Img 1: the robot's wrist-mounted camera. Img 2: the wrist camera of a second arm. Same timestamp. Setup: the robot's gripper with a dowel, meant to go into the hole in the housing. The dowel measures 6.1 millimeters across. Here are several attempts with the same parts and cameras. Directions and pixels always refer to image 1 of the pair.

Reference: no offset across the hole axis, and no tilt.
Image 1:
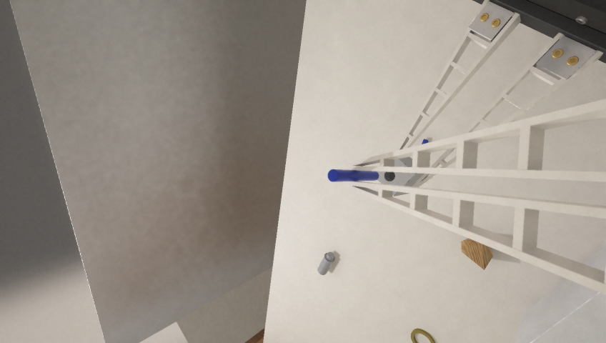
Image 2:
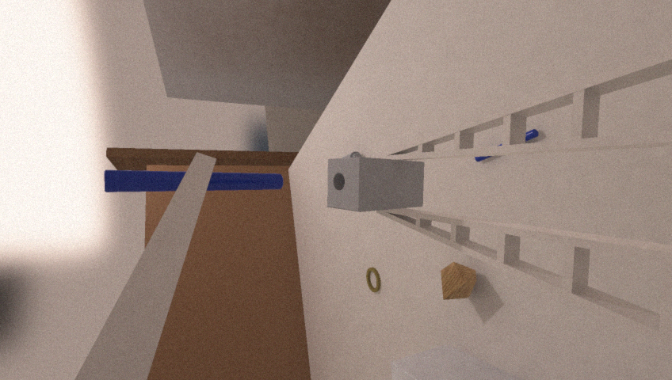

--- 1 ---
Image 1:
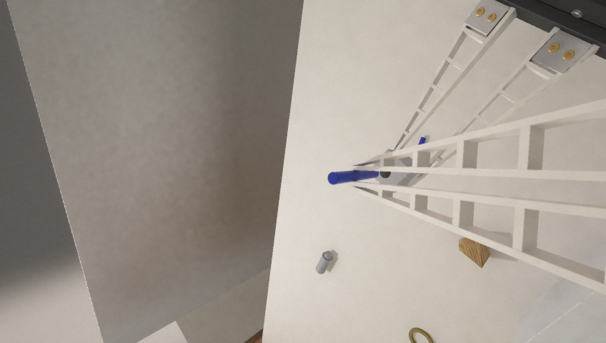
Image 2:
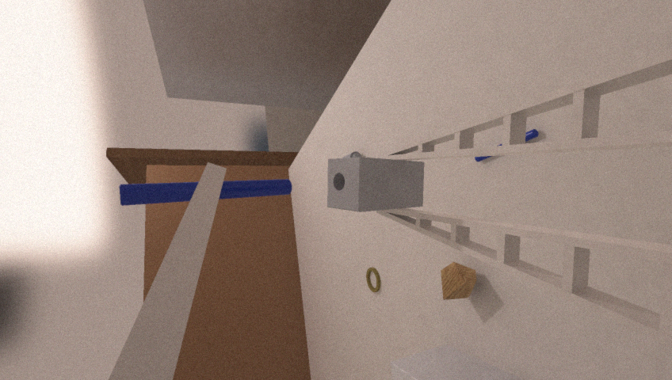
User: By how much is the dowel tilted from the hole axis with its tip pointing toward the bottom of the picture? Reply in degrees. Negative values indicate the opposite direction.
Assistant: -3.3
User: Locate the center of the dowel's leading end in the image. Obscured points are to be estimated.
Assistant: (374, 173)

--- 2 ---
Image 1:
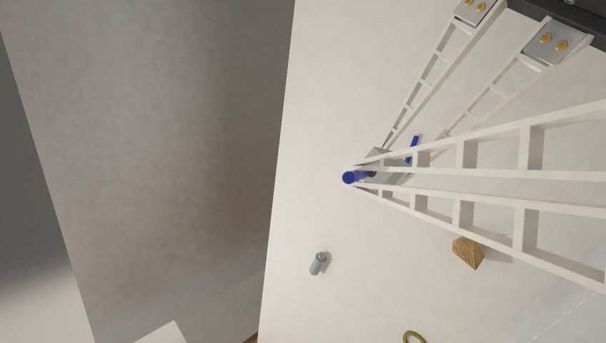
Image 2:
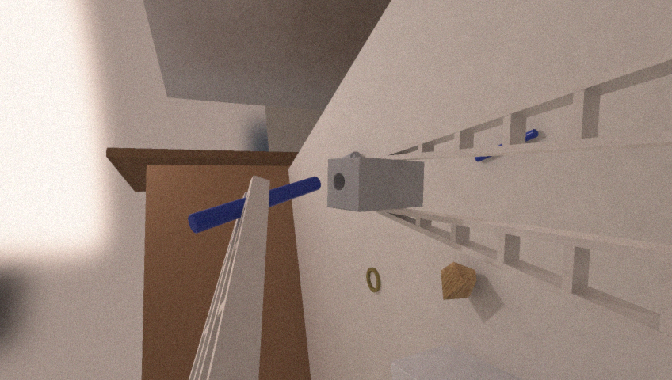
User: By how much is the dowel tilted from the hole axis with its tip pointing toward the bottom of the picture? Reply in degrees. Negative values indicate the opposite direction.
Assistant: -2.0
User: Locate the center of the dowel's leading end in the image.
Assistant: (363, 173)

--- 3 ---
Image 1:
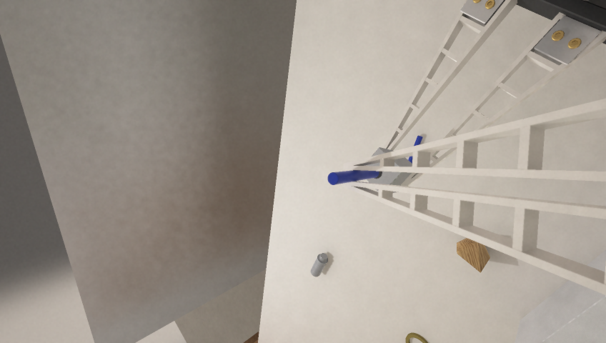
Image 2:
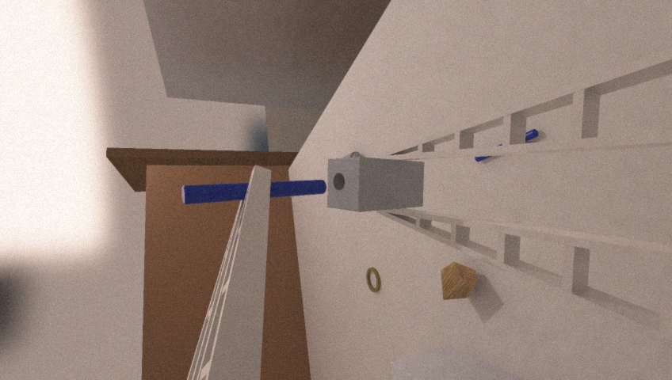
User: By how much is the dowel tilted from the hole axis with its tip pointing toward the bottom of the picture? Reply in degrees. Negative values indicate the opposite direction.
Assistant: -3.6
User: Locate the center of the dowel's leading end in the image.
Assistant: (374, 172)

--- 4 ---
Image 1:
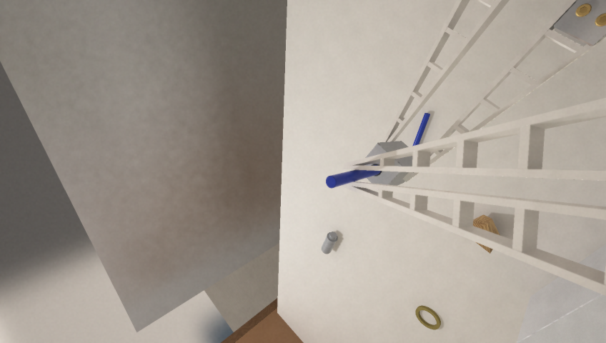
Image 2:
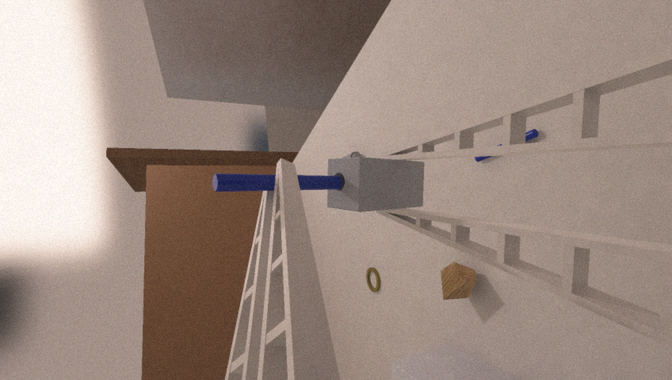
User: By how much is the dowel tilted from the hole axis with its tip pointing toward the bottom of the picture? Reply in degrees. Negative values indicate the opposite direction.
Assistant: 0.0
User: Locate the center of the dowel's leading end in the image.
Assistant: (376, 169)
